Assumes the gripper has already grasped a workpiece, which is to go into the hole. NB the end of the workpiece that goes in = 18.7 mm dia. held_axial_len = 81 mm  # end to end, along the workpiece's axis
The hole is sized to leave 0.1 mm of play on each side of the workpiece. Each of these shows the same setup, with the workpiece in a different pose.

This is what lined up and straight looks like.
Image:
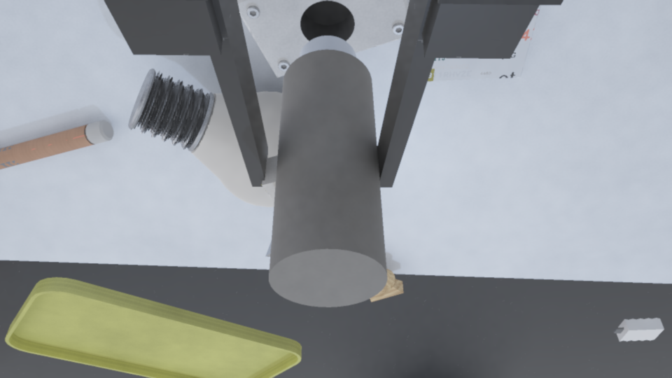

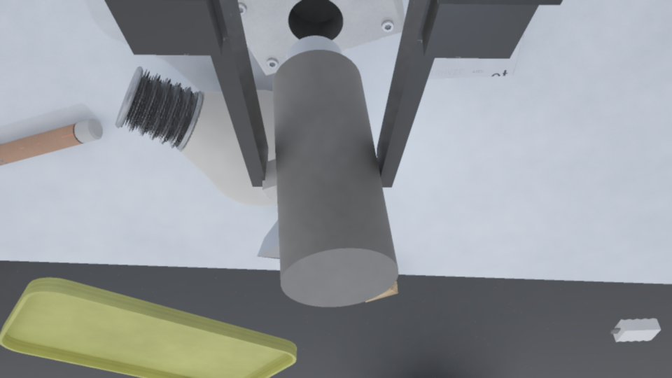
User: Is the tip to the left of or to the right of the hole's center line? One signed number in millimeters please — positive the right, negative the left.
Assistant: -0.3
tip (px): [314, 58]
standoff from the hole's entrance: 17.3 mm

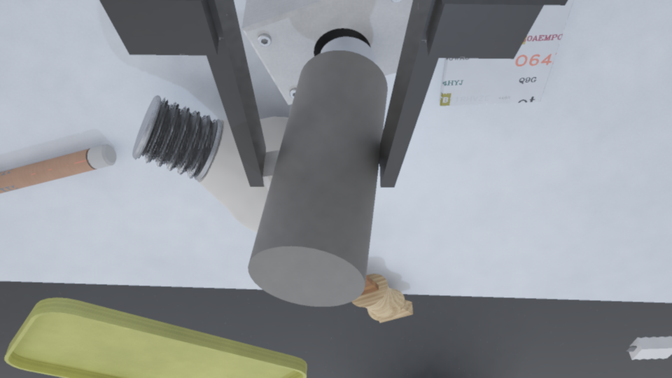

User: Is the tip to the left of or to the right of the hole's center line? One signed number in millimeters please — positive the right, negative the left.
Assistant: 1.9
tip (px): [348, 59]
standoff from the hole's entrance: 3.7 mm

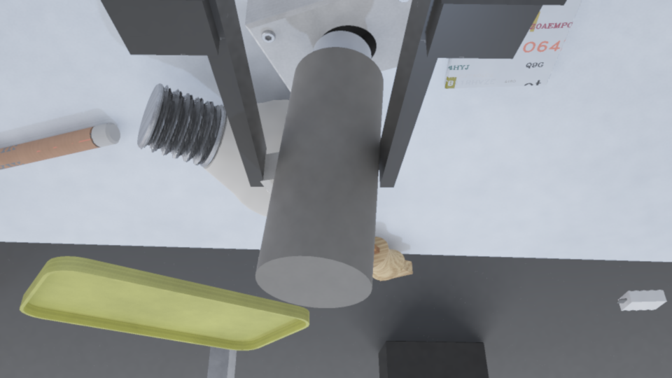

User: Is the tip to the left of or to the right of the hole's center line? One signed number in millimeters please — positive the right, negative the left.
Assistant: -1.7
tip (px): [342, 53]
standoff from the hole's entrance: 2.5 mm

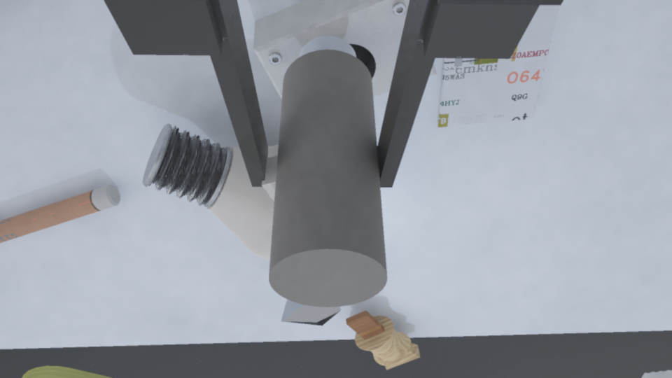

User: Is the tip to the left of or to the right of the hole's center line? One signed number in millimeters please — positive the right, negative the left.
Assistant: -6.5
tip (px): [327, 58]
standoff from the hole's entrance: 7.5 mm

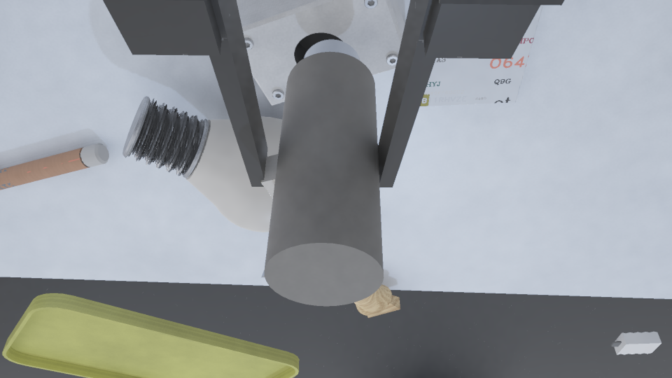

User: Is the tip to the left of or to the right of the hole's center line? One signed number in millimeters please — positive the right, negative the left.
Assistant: 3.5
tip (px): [331, 62]
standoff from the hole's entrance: 9.9 mm

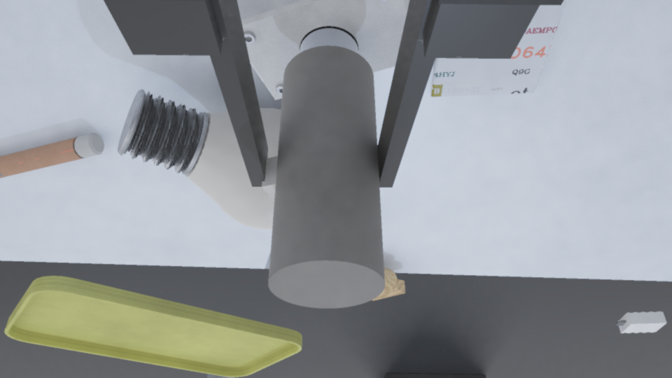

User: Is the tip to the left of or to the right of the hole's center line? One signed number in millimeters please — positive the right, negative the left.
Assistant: 0.0
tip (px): [329, 50]
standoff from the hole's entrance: 0.2 mm

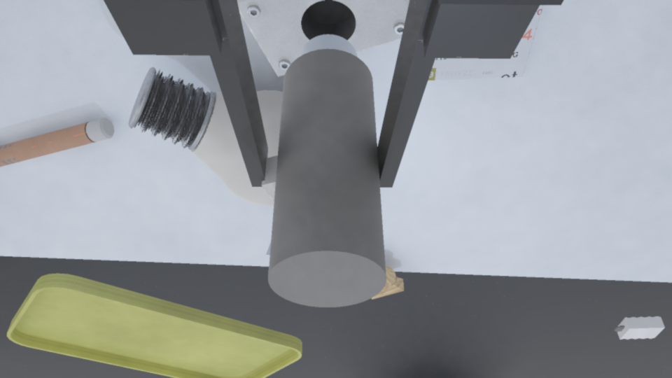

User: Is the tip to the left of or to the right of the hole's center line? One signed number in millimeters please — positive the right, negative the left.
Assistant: 0.0
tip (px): [328, 57]
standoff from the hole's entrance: 17.6 mm
